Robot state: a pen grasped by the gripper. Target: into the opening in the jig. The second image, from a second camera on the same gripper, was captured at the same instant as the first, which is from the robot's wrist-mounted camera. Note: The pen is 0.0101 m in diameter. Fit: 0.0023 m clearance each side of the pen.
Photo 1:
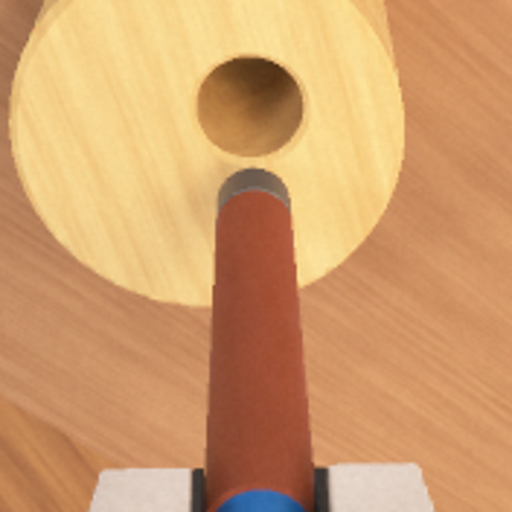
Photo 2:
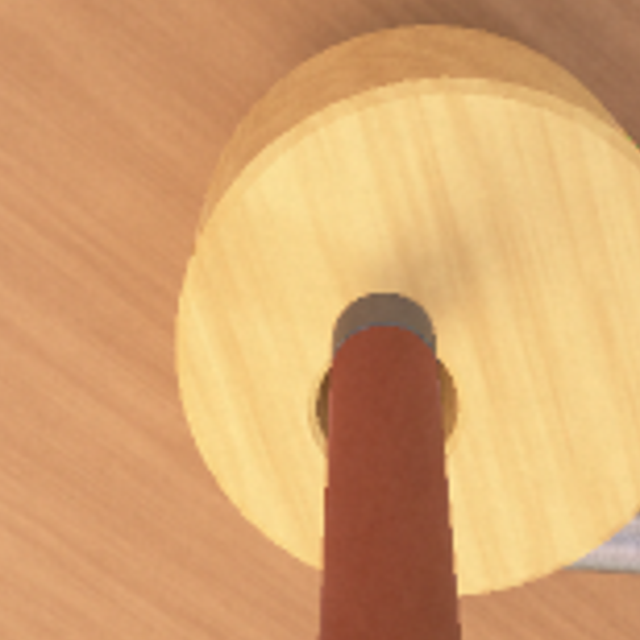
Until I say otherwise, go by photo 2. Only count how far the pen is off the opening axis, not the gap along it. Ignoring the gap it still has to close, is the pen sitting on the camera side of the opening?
Yes
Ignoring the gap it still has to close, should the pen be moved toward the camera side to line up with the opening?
No
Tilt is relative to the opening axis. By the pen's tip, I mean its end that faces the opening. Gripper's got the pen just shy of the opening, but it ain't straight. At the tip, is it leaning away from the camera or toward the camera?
Toward
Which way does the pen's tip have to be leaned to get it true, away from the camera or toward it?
Away
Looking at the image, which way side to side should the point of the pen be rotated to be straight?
Left
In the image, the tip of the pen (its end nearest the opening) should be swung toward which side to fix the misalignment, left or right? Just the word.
left
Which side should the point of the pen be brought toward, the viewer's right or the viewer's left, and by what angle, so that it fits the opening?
The viewer's left, 2°
